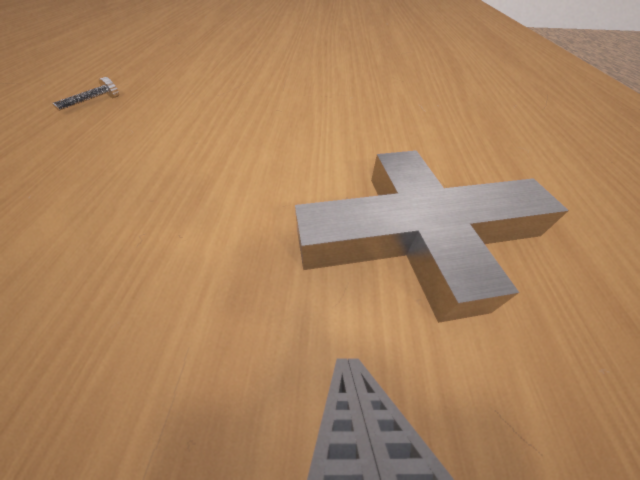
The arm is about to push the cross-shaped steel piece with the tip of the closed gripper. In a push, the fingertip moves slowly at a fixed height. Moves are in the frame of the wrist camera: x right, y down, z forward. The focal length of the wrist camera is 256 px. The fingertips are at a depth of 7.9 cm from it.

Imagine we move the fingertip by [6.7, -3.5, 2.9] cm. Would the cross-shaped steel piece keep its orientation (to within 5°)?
No.

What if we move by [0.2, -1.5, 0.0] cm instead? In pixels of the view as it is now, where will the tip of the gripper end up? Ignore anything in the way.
[355, 317]

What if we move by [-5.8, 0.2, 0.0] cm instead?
[161, 373]
